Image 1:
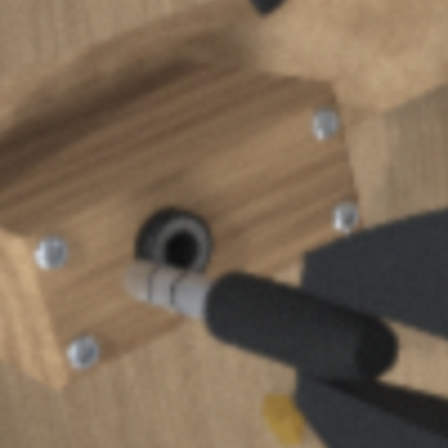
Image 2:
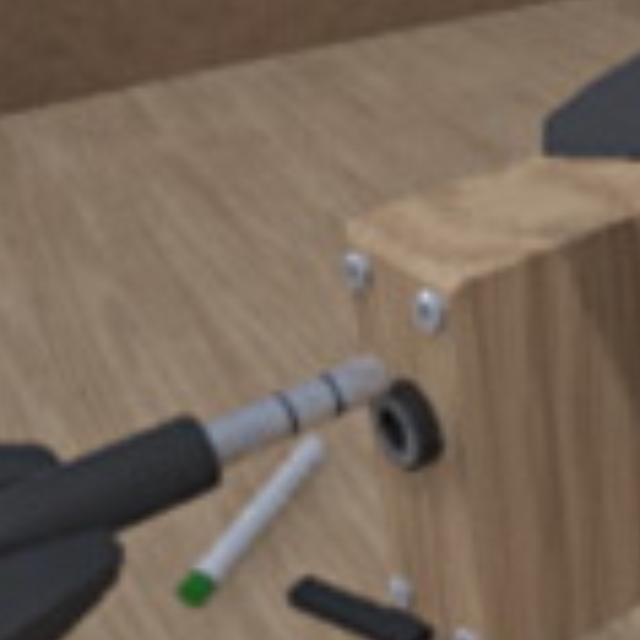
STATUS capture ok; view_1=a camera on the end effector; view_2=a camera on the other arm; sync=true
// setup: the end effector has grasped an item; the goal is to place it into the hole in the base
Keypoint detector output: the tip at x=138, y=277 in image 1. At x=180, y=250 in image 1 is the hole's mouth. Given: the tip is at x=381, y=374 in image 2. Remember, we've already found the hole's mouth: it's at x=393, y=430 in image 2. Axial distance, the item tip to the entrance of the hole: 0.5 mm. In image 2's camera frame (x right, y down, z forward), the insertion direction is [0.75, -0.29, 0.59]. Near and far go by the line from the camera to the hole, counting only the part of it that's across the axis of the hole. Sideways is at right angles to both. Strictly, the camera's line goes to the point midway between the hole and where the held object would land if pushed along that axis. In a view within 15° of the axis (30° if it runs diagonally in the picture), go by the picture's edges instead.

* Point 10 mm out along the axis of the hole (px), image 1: x=215, y=263
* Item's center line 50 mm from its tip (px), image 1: x=315, y=332
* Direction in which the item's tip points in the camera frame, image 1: [-0.60, -0.05, 0.80]
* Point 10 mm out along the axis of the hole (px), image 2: x=334, y=456
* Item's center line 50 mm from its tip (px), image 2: x=62, y=510
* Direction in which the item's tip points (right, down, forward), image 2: [0.69, -0.27, 0.67]
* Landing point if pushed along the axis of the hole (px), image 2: x=383, y=373
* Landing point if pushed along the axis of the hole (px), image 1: x=136, y=276
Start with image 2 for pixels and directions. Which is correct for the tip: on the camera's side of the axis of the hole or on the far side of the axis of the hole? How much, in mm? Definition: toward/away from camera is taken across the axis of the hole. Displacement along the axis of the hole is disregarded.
Camera's side, 4.4 mm
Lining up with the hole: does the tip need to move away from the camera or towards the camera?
Away
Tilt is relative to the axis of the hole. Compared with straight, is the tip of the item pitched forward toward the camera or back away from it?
The tip is pitched back away from the camera.
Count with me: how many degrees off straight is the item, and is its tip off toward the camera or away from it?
5.9 degrees, away from the camera.
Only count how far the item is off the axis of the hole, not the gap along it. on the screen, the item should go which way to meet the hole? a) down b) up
a
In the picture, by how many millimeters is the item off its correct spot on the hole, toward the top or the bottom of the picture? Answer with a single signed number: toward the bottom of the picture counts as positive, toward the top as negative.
-7.9 mm
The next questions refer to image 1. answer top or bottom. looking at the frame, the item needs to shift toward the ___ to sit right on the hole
top
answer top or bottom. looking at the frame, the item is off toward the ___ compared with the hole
bottom
